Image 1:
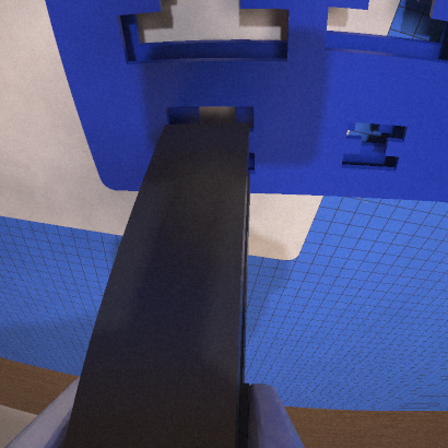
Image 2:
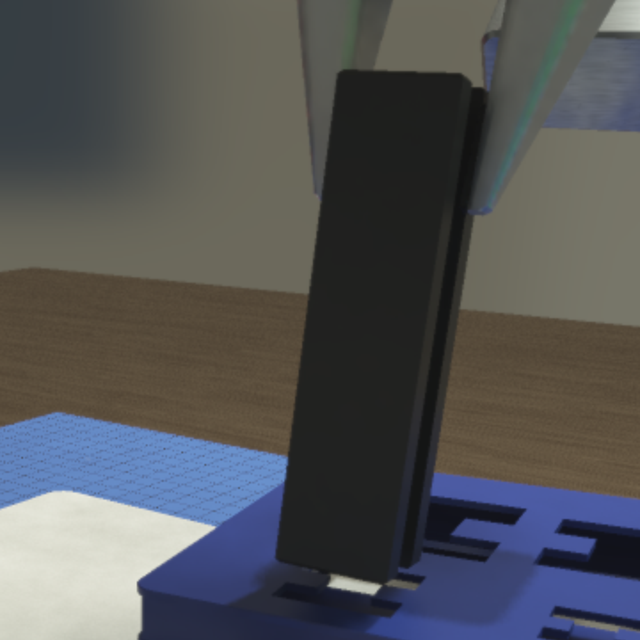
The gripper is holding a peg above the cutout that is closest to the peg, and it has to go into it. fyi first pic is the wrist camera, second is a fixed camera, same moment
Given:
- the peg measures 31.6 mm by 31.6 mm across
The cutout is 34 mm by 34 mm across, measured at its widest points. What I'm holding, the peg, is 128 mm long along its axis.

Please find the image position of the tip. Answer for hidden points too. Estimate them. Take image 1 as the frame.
(209, 157)

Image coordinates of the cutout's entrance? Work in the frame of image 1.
(212, 141)

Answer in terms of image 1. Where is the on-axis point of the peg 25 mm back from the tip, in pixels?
(202, 196)

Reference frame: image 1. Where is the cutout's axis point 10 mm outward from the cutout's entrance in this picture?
(208, 157)

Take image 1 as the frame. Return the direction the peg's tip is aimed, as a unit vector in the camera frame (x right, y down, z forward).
[0.00, -0.69, 0.73]

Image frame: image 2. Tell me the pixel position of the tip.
(348, 563)

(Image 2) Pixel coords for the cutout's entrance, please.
(350, 586)

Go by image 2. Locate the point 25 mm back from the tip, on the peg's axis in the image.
(360, 475)

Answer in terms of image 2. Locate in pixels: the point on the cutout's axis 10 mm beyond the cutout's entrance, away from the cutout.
(351, 552)

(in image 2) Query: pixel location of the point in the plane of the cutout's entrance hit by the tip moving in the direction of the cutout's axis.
(347, 588)

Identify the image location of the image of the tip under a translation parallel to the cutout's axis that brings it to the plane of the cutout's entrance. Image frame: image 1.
(212, 145)

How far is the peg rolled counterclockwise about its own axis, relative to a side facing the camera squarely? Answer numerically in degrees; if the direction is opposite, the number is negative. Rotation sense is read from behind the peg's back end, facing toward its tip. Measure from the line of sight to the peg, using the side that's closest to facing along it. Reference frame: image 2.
-17

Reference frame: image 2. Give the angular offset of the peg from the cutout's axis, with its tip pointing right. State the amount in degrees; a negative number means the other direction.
-5

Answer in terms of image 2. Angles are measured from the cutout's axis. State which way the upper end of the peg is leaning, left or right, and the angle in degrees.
Right, 5 degrees

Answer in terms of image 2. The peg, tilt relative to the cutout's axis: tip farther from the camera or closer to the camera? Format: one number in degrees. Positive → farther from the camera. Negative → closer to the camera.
-6

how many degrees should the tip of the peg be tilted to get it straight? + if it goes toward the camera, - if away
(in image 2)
-6°

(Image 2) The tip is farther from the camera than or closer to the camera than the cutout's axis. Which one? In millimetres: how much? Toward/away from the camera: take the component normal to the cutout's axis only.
2.0 mm closer

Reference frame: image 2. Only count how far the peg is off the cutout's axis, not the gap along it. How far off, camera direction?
2.0 mm too close to the camera.
